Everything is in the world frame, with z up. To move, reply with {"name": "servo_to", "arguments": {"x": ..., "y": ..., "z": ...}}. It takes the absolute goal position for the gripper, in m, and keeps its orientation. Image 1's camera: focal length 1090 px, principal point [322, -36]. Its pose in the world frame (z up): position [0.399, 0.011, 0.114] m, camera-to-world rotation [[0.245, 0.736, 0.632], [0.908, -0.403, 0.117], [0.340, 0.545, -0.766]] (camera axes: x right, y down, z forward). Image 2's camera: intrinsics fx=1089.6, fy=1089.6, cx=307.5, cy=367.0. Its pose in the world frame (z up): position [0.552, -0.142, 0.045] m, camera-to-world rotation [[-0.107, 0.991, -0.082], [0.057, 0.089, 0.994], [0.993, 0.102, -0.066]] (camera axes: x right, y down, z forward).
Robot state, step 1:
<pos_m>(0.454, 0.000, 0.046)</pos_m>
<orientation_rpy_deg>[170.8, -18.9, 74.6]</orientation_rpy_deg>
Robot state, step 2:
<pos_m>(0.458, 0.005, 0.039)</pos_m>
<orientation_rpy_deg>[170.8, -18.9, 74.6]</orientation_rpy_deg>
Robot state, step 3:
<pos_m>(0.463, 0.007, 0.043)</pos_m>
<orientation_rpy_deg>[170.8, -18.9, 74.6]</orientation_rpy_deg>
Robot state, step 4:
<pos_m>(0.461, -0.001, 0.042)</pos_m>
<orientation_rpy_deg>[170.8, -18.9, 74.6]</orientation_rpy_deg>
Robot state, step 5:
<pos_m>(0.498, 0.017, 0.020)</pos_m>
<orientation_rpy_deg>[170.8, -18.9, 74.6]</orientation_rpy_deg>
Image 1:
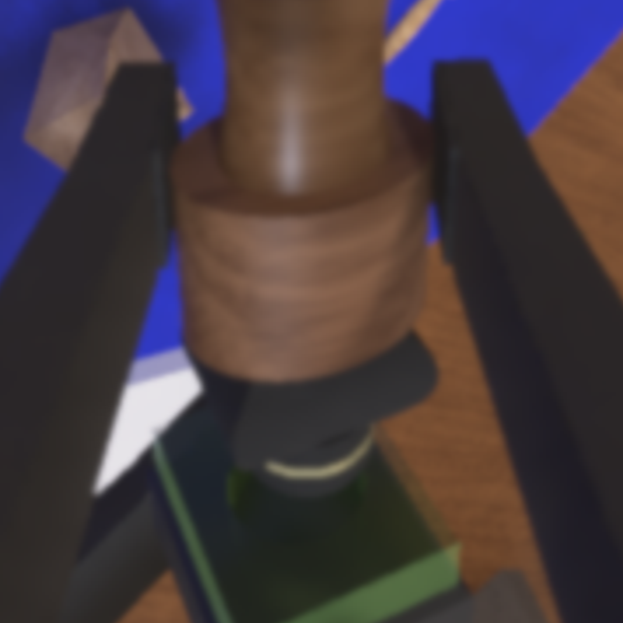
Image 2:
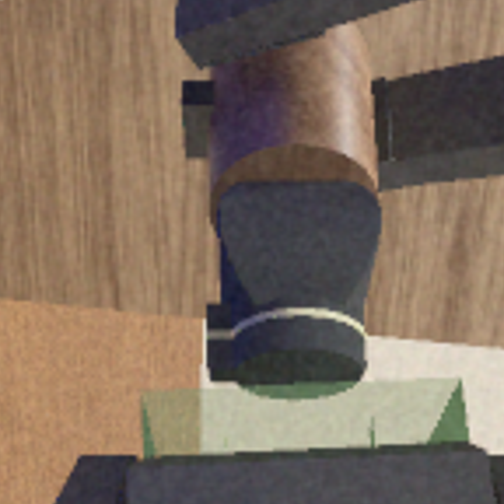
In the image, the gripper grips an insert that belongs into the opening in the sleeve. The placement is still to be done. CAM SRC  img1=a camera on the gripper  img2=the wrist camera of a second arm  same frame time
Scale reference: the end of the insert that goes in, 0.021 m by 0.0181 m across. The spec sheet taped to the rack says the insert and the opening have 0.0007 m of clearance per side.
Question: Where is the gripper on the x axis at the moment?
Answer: 0.498
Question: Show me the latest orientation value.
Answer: [170.8, -18.9, 74.6]
